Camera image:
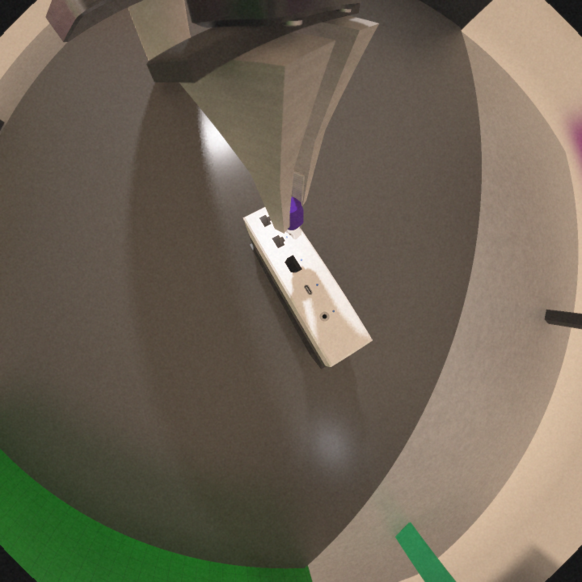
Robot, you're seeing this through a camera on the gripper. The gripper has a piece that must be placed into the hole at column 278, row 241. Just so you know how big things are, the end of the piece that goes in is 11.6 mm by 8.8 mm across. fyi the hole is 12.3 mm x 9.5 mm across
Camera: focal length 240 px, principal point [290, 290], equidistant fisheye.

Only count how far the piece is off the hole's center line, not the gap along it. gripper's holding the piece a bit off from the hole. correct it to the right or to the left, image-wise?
to the left

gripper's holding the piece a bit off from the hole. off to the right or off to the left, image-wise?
to the right

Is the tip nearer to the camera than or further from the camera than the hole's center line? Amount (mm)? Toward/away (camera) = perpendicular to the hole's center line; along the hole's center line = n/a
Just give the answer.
Nearer, 12 mm

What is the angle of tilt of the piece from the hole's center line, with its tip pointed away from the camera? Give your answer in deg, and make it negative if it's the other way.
-3

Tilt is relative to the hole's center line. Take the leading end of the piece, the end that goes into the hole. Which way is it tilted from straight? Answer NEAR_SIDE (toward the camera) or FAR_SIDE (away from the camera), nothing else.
NEAR_SIDE

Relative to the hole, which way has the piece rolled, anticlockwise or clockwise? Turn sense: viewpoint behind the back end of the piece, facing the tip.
Anticlockwise

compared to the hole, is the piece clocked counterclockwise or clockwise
counterclockwise
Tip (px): [293, 232]
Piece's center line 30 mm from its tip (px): [290, 208]
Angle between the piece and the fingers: 6°
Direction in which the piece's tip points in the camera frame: [0.06, 0.33, 0.94]
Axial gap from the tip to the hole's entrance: 33 mm
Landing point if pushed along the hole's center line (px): [293, 251]
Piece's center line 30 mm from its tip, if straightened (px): [292, 210]
